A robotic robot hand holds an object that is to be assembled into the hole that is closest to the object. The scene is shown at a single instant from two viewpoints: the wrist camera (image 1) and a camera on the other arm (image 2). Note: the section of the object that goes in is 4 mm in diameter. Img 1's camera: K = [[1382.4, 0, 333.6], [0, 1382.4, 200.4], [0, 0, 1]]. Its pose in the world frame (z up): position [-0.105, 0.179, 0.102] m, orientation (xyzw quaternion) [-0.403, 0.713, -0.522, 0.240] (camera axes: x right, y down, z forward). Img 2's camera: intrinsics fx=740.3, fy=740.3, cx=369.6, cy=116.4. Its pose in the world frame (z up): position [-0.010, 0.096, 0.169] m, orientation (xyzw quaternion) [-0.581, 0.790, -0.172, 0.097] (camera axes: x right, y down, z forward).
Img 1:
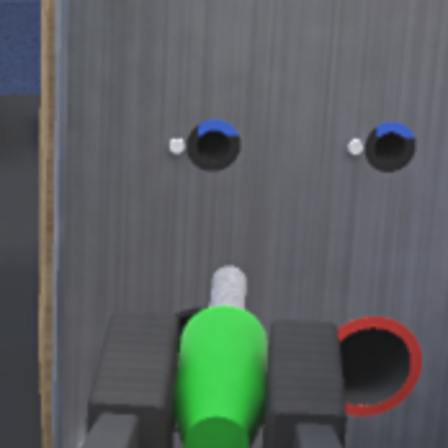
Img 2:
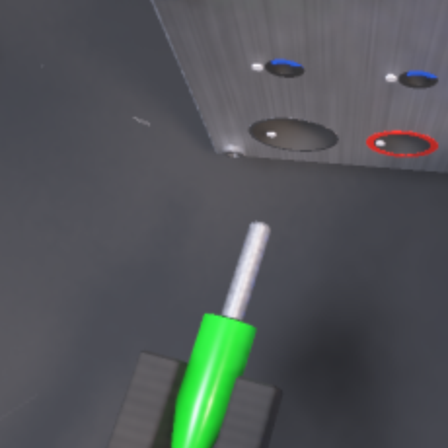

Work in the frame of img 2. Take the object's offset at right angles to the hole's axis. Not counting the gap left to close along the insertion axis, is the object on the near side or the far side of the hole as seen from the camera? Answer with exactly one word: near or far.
far

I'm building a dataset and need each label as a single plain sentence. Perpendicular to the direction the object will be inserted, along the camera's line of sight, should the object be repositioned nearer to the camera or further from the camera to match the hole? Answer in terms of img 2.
It should be repositioned nearer to the camera.

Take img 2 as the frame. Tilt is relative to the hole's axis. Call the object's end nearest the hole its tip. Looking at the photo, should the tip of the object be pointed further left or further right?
It should be pointed further left.

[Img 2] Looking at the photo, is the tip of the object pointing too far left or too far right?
It's pointing too far right.

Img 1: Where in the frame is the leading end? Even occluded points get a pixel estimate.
(229, 279)

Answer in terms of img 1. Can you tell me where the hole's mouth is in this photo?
(213, 145)

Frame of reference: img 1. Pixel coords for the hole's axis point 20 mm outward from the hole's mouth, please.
(235, 195)

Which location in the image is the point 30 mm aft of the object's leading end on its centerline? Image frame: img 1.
(220, 397)

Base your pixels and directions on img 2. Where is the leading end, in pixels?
(261, 224)

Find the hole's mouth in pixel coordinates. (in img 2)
(284, 68)

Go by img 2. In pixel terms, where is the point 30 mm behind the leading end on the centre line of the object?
(208, 392)

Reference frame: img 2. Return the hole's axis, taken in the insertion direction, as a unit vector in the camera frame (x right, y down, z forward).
[0.07, -0.92, 0.39]

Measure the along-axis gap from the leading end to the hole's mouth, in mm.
28 mm

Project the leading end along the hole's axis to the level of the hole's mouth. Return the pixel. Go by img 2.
(279, 85)

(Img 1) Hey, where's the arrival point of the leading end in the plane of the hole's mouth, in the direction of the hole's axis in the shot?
(200, 198)
